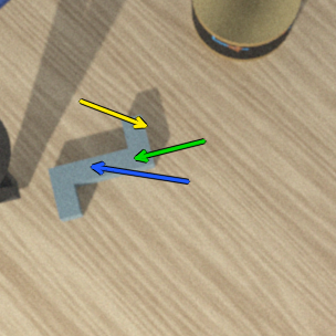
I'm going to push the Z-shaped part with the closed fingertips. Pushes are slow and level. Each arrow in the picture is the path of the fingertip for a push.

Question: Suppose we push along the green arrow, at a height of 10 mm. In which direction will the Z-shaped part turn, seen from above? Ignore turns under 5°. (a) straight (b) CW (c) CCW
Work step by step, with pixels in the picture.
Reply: The push goes from [203, 141] to [136, 158].
In the picture, it goes mostly left.
The center of mass is at [102, 168].
The push's line passes through the center of mass.
Pushing left, through the center of mass, slides it with almost no turn.
Answer: a
